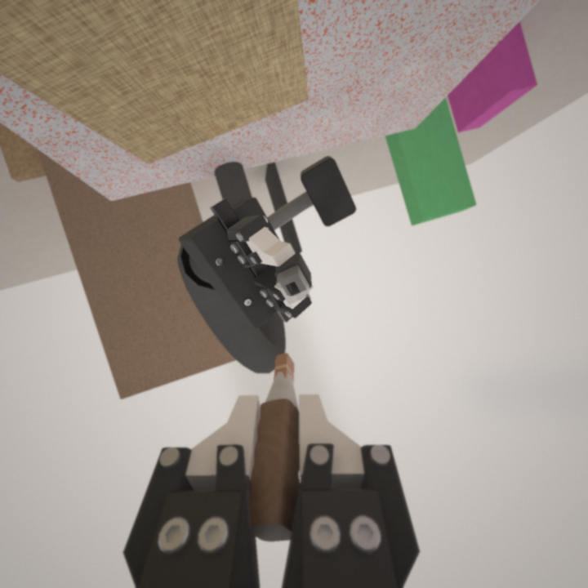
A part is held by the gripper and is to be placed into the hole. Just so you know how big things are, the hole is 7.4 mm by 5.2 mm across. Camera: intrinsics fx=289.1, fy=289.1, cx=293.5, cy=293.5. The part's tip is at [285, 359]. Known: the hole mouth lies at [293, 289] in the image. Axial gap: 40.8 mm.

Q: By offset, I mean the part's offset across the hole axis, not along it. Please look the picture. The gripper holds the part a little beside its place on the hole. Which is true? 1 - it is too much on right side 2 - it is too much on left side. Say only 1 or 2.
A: 2
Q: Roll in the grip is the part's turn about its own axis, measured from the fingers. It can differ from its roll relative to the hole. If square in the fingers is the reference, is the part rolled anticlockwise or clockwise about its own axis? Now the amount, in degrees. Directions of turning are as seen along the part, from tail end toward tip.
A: 22 deg anticlockwise
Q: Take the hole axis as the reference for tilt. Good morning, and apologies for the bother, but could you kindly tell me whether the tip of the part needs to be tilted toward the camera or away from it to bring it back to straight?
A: Away
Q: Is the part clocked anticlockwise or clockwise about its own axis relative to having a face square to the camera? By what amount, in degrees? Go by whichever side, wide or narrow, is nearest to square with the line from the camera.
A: 28 deg anticlockwise
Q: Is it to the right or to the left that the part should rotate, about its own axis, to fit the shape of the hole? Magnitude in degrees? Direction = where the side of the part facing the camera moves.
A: 4 deg left
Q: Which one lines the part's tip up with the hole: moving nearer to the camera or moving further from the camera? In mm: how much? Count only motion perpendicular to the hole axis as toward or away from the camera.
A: 8.2 mm nearer
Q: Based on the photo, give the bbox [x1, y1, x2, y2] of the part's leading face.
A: [275, 352, 295, 366]
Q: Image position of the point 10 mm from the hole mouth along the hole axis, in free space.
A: [292, 299]
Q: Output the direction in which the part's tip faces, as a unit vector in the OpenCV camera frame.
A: [0.04, -0.59, 0.81]
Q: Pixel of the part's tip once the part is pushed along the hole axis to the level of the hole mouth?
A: [289, 303]
